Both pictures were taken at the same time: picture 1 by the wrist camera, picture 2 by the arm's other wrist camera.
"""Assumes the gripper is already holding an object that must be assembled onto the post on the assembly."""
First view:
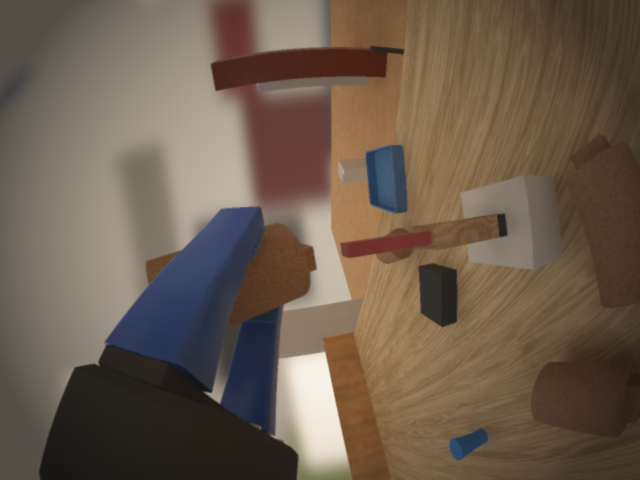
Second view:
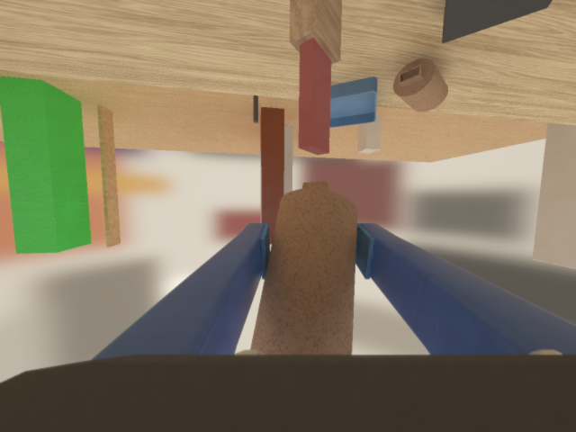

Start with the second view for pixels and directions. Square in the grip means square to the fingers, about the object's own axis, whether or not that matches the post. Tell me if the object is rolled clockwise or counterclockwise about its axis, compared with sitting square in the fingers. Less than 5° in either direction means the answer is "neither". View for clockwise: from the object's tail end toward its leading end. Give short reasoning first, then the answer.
Across its leading end, its midline runs from (308, 193) to (331, 192)
Square in the fingers, that would run from (308, 191) to (331, 195)
So it's rolled about 22° counterclockwise
So: Counterclockwise

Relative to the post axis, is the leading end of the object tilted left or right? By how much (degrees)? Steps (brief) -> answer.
Leading end at (320, 193)
50 mm back along its center line: (308, 285)
If it were straight, that would be at (318, 279)
The difference has a component of 8.8 px left
At about 1.9 px/mm, that's 8.8 / 1.9 = 4.6 mm
Its tail end leans asin(4.6 / 50) = 5° that way, so its leading end points right
So: Right, 5°

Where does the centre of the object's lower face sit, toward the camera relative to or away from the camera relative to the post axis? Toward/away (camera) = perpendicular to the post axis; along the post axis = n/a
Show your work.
The second view: leading end at (320, 193), post at (314, 150)
The first view: leading end at (302, 254), post at (344, 250)
Let g be the gap along the axis, d the offset away from the second view's camera, and s the offset to the right in the second view
s ≈ 3.5 mm
In the second view it looks 23.0 mm out along the axis: 0.97 g + 0.23 d = 23.0
In the first view it looks -1.1 mm across the axis (down is positive): -0.54 d + 0.84 s = -1.1
Solving: g = 21.9 mm, d = 7.5 mm
So: Away

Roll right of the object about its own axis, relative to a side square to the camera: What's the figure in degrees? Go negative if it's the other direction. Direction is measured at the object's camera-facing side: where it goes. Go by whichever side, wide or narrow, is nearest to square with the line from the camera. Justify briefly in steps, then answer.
Across its leading end, its midline runs from (308, 193) to (331, 192)
Square to the camera, that would run from (308, 192) to (331, 194)
So it's rolled about 17° left
So: -17

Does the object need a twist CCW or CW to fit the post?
It needs a 13° twist CCW.

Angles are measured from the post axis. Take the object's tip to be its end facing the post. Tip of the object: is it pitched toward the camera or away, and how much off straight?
Away, 28°
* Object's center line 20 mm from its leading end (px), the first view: (271, 265)
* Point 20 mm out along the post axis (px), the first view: (307, 255)
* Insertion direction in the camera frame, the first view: [0.98, -0.14, 0.10]
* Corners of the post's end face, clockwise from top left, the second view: (298, 148), (311, 145), (329, 153), (317, 155)
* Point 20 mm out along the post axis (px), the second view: (313, 189)
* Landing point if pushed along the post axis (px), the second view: (321, 153)
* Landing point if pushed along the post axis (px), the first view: (341, 248)

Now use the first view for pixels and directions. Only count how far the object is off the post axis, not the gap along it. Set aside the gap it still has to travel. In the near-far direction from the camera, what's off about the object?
It's too far from the camera.

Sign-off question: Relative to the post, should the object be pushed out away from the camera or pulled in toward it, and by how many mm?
In toward the camera, 8.1 mm
